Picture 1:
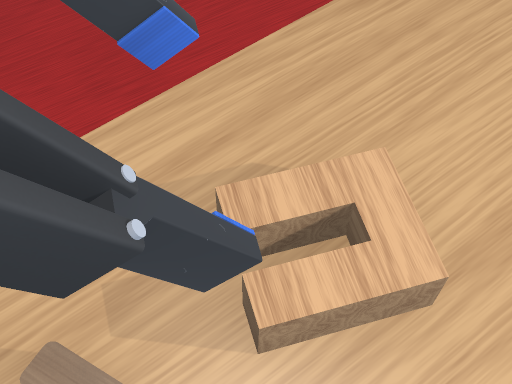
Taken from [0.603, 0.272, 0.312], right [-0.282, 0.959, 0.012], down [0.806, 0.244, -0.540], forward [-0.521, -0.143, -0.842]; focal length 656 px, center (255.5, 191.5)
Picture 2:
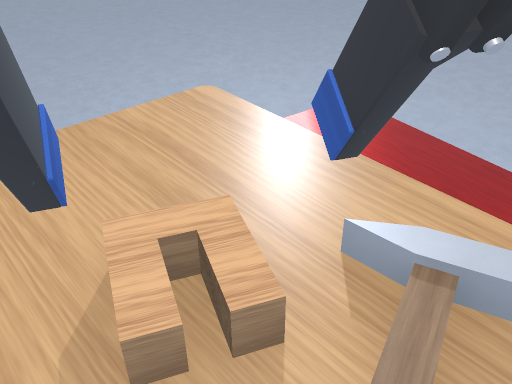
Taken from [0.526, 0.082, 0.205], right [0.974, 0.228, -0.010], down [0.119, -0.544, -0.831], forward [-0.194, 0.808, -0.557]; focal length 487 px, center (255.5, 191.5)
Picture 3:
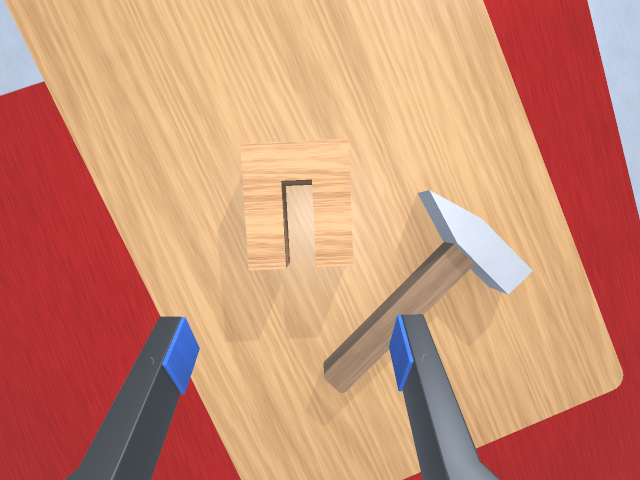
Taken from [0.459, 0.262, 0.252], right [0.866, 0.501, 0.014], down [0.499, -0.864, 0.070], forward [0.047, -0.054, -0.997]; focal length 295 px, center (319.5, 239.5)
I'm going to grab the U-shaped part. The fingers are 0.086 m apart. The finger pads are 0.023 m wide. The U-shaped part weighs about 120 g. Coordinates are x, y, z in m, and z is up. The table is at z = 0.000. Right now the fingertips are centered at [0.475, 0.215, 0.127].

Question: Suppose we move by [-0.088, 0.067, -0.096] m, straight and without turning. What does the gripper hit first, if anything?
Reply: The U-shaped part

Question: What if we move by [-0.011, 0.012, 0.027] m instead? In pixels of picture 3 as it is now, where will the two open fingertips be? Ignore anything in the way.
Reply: [149, 317] and [405, 315]

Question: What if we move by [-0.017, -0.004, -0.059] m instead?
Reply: [205, 289] and [342, 288]

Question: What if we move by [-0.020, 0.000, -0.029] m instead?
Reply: [183, 293] and [346, 292]

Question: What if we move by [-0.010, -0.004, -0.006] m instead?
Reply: [175, 324] and [365, 322]
